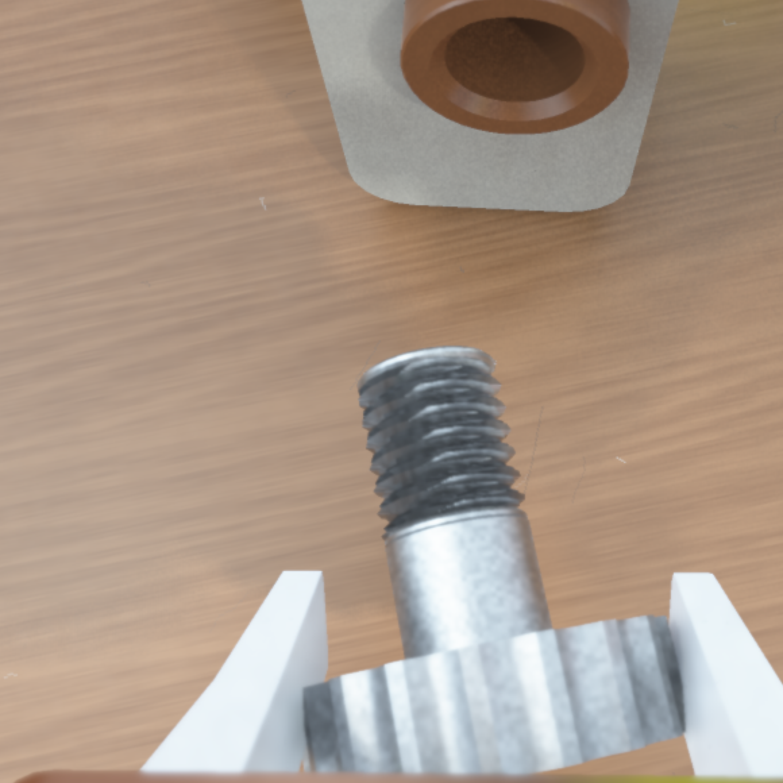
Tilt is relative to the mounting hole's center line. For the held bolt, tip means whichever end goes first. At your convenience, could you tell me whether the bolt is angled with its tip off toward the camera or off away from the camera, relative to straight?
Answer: Away
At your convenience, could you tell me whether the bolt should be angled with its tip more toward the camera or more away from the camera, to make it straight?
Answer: Toward
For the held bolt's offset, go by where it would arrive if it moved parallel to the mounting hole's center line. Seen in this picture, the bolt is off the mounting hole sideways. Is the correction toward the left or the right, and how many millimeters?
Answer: Toward the right, 10 mm
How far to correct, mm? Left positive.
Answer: -10 mm
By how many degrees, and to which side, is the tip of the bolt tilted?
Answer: 15° to the left
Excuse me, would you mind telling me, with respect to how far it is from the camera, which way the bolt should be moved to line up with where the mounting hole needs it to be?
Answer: Nearer the camera
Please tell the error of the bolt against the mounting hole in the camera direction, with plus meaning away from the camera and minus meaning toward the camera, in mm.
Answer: +5 mm
